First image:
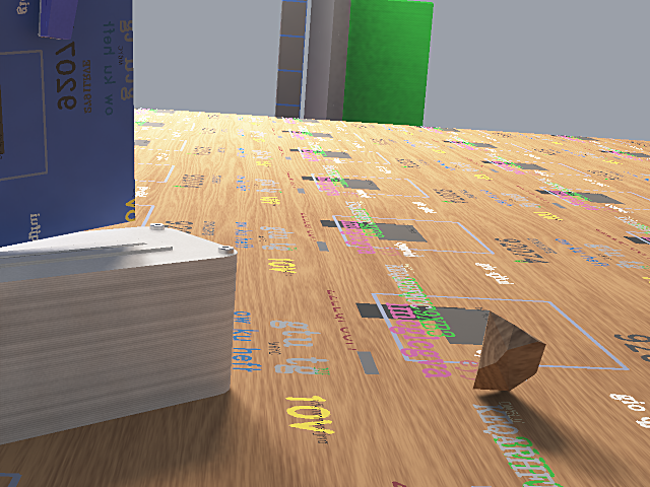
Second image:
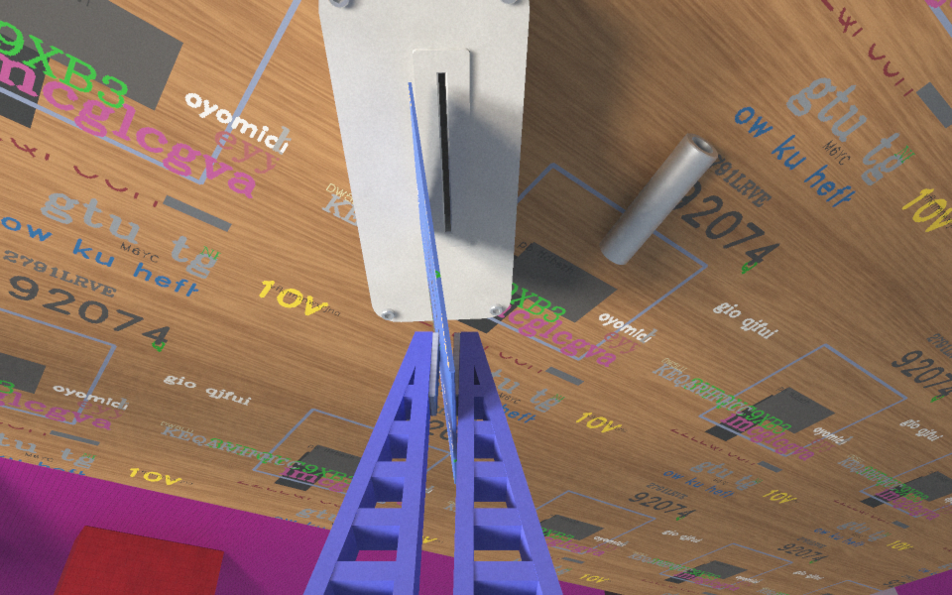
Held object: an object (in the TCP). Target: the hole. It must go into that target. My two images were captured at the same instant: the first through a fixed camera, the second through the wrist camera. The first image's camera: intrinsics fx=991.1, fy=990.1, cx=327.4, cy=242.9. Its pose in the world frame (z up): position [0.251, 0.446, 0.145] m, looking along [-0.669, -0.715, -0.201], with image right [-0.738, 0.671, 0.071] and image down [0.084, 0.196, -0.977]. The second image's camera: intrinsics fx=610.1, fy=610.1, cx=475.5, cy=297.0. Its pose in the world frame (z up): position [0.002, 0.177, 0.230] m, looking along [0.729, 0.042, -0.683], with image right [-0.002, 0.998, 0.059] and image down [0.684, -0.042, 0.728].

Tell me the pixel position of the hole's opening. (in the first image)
(66, 251)
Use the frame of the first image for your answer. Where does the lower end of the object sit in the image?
(59, 235)
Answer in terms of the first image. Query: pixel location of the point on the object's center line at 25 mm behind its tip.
(56, 157)
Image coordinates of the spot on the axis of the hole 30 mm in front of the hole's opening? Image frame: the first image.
(68, 153)
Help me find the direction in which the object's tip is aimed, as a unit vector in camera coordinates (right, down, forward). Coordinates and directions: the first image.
[-0.05, 0.94, 0.34]
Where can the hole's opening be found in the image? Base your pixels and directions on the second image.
(445, 162)
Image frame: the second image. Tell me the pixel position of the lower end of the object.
(416, 163)
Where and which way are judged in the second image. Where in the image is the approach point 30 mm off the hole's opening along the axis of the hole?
(448, 227)
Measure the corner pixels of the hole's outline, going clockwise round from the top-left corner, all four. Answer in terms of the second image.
(438, 75), (445, 75), (451, 231), (445, 231)
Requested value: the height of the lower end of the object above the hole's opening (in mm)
3.1
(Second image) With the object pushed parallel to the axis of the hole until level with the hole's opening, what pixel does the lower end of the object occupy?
(416, 157)
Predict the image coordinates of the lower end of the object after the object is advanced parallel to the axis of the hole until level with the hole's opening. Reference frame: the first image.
(59, 245)
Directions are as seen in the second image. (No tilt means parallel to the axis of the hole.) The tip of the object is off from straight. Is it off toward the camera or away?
toward
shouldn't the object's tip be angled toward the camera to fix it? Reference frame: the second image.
no
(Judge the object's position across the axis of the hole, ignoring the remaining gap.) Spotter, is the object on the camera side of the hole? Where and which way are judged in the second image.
Yes
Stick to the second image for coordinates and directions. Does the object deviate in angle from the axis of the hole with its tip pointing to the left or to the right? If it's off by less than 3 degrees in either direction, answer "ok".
left
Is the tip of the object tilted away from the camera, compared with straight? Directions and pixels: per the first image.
Yes
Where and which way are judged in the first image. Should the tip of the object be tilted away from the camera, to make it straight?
No
